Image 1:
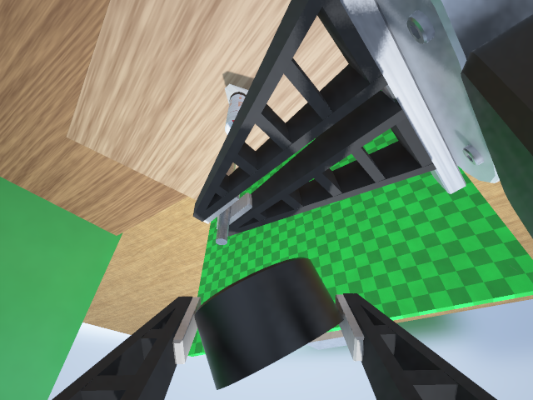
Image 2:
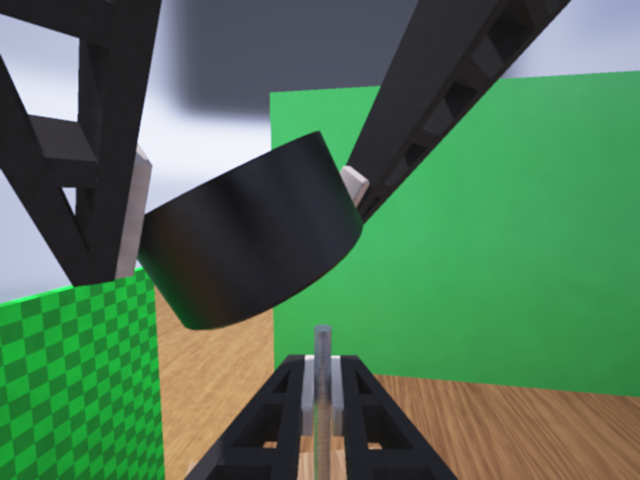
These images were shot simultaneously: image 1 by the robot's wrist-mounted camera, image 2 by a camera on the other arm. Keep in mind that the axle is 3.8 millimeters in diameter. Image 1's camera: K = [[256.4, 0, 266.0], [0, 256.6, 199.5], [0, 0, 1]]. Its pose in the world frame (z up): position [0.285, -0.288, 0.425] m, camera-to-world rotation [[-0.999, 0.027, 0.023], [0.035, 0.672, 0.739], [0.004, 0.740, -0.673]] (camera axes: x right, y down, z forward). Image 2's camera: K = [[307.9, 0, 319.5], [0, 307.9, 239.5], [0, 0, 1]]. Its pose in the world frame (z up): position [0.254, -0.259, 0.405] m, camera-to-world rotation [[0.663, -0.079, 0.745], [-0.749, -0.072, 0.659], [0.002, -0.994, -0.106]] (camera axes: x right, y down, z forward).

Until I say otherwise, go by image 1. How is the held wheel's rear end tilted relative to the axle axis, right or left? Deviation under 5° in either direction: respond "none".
right

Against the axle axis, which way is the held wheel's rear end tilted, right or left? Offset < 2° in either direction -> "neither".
right

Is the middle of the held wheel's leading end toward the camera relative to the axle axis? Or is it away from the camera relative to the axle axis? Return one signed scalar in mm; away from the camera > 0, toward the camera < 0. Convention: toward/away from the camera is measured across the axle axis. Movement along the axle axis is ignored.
0.5

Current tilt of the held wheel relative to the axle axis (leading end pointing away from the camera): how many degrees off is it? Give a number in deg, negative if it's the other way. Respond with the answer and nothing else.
-11

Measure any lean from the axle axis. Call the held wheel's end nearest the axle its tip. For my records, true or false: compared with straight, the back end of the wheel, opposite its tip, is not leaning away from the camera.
False

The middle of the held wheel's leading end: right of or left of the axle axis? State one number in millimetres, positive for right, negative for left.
11.2
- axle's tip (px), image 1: x=221, y=241
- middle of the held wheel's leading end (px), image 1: x=254, y=287
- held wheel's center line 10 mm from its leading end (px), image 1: x=269, y=321
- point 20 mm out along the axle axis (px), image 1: x=213, y=303
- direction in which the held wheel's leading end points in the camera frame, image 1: [-0.43, -0.79, 0.44]
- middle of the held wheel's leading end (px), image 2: x=275, y=267
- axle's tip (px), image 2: x=322, y=327
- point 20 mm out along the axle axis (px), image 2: x=323, y=234
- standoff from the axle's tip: 14.6 mm
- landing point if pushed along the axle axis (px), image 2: x=276, y=341
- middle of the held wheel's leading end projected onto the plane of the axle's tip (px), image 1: x=255, y=244
